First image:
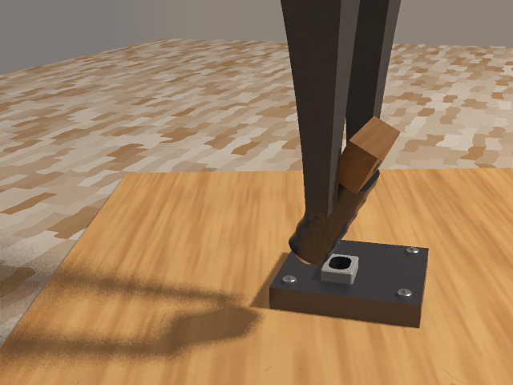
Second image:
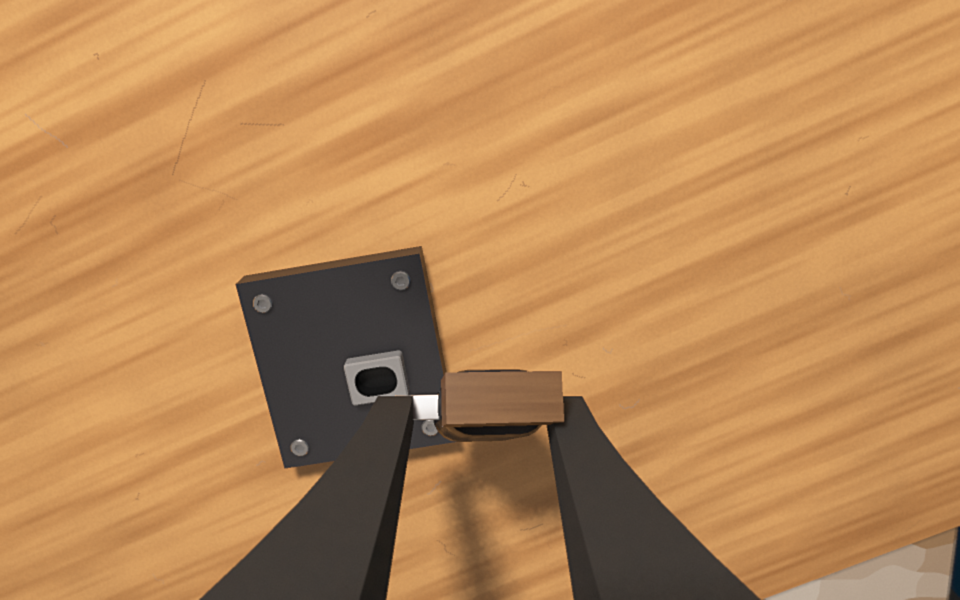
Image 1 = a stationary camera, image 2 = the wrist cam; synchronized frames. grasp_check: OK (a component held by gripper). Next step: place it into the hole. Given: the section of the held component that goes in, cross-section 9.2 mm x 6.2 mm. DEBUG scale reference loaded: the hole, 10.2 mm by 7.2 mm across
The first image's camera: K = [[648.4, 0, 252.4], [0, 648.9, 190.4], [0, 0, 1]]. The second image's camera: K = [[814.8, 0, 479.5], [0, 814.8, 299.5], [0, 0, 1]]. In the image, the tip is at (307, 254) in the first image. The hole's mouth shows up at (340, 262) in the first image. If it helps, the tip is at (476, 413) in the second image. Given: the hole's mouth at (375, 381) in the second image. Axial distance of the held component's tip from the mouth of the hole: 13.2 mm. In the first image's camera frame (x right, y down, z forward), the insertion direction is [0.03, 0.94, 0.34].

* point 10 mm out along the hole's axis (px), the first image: (340, 235)
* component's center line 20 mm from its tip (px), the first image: (334, 207)
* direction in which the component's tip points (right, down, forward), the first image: [-0.34, 0.74, 0.58]
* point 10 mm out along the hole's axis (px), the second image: (370, 398)
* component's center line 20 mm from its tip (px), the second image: (487, 407)
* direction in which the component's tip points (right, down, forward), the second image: [-0.11, 0.19, 0.98]
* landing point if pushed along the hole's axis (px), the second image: (477, 389)
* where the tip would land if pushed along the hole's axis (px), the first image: (307, 292)
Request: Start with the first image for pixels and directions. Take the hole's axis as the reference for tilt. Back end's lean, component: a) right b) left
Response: a
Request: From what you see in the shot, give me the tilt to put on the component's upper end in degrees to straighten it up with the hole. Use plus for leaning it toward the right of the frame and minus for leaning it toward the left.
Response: -24°
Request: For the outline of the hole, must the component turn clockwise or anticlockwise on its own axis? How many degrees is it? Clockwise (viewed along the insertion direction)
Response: 10 degrees anticlockwise
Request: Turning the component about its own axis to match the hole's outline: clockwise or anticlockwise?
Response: anticlockwise
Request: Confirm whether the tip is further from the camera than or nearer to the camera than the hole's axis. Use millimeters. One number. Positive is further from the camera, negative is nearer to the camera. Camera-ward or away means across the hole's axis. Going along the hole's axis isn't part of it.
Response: -21.8
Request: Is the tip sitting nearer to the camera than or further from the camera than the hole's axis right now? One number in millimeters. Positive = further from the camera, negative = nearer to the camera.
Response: -21.8
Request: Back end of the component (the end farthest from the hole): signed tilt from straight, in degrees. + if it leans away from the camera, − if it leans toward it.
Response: -17°
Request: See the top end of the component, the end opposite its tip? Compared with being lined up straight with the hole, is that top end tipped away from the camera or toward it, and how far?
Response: Toward the camera, 17 degrees.
